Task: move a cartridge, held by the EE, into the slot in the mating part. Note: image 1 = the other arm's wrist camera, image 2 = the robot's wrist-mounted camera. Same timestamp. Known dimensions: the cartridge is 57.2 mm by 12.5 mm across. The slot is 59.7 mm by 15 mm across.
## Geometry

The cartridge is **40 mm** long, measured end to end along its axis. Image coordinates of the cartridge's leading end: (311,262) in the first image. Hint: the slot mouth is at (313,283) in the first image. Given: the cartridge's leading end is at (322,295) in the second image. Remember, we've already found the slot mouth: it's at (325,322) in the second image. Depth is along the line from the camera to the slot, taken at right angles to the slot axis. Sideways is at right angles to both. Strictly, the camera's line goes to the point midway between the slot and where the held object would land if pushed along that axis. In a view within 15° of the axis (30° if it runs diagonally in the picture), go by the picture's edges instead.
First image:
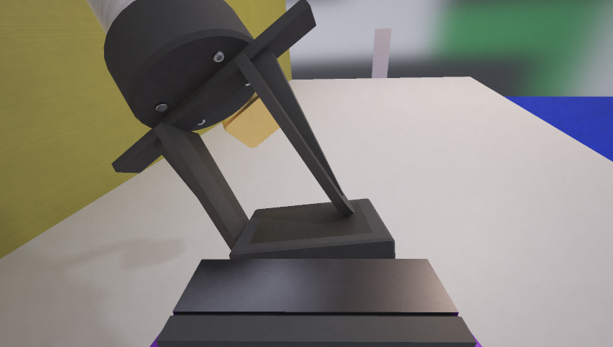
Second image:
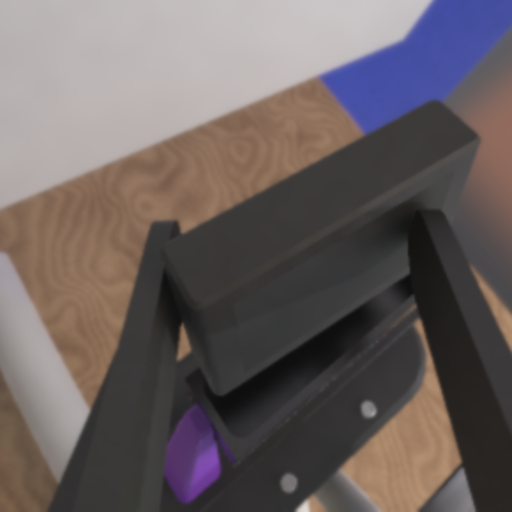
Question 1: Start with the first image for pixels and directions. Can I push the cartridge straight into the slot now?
Not yet. Swing the cartridge's back end 9.5° nearer to the camera, pivoting on its leading end. Twist it 5.8° anticlockwise, as seen from its back end. Move the cartridge 3.2 mm nearer to the camera. Then push it straight in.
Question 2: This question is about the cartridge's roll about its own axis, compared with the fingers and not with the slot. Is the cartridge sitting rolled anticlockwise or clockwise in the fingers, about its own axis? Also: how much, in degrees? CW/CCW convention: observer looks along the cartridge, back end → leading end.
anticlockwise, 30.1°
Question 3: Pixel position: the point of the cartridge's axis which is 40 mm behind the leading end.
(312,215)
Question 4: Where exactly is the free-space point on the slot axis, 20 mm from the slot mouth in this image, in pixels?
(313,239)
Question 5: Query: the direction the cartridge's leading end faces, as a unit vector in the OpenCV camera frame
[-0.03, 0.24, -0.97]
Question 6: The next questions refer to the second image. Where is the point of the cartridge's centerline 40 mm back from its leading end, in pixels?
(331,188)
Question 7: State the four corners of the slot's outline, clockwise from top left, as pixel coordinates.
(195,380), (396,222), (440,271), (237,445)
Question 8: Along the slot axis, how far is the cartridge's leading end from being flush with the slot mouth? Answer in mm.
12.1 mm
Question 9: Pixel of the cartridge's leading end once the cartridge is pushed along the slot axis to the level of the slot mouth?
(314,311)
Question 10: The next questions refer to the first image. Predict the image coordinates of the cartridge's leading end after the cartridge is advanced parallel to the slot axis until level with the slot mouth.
(311,291)
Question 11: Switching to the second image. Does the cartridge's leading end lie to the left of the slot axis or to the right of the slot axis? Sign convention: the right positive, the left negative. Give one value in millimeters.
-3.1
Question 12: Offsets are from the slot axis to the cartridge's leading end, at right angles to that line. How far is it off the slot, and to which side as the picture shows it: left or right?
3.1 mm to the left
